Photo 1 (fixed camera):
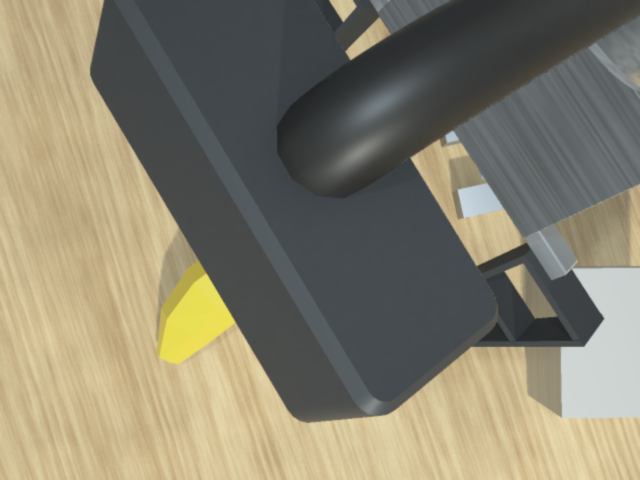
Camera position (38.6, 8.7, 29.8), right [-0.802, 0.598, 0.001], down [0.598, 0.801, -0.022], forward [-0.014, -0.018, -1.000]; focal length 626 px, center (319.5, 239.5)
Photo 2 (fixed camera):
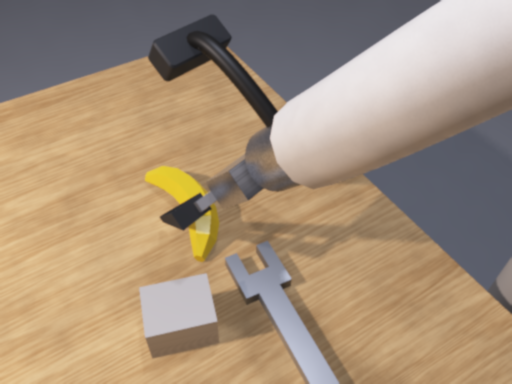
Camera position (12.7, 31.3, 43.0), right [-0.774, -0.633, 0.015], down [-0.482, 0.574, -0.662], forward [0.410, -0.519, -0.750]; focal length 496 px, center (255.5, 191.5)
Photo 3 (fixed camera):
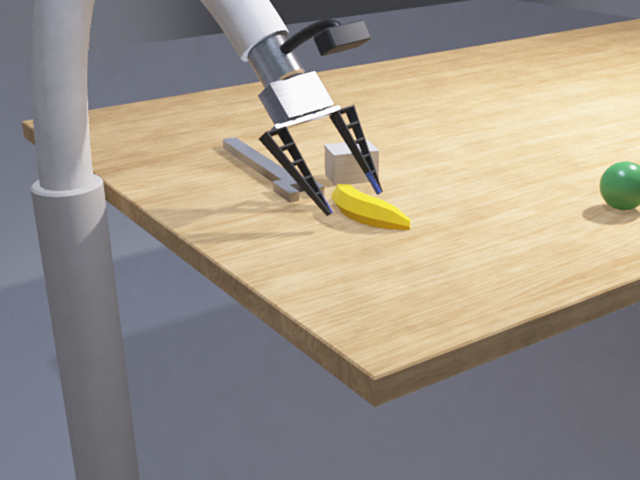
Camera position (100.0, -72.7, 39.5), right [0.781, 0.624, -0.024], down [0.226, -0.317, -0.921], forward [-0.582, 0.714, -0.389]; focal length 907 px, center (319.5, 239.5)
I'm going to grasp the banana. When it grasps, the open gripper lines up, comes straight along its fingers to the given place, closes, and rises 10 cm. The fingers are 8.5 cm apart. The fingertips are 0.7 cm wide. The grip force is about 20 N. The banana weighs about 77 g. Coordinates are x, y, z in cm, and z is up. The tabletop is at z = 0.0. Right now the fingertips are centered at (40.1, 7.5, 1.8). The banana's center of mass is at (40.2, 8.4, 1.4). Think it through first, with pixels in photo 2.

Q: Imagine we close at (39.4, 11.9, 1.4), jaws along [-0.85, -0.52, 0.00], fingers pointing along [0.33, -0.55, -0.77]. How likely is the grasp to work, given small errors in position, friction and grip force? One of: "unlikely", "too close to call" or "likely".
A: Open fingertips: (132, 219) and (211, 229)
Their height above the table: 1.4 cm
Way in: a finger hits the banana at (209, 233).
Answer: unlikely
